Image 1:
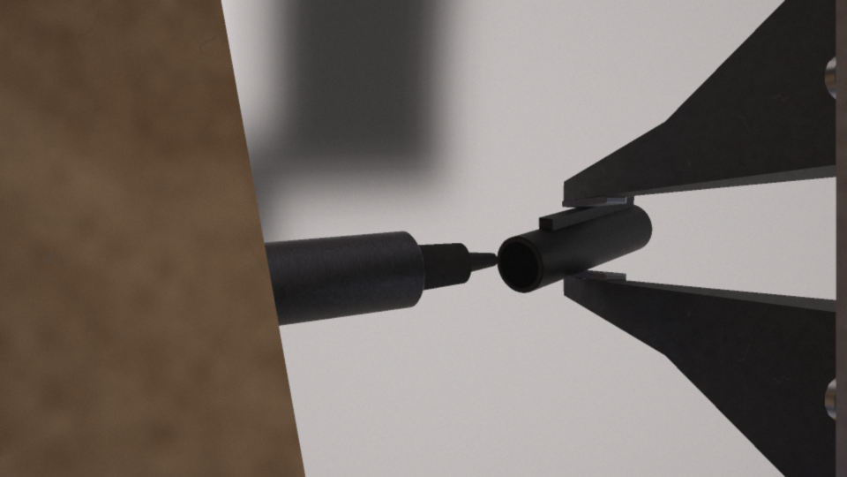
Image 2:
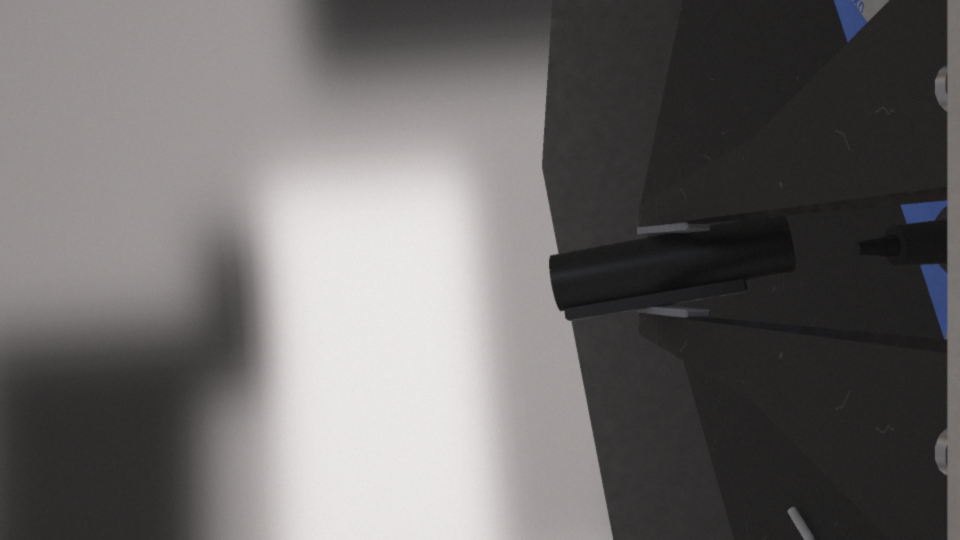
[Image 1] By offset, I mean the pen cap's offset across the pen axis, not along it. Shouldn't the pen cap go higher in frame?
Yes

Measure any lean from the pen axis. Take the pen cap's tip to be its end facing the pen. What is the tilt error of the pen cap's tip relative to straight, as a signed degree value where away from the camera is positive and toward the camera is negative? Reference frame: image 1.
-17°

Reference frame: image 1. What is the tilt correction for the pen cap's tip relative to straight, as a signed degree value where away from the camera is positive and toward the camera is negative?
+17°

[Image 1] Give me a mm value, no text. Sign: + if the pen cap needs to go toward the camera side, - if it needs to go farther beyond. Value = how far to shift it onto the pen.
6.5

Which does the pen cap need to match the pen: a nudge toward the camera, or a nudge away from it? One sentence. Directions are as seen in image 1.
It needs a nudge toward the camera.

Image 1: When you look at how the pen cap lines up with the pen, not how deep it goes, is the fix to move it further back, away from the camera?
No

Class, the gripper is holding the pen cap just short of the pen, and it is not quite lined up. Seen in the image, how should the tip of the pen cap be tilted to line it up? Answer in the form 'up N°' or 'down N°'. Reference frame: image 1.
up 7°

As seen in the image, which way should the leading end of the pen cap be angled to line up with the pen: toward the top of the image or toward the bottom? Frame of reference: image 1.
top
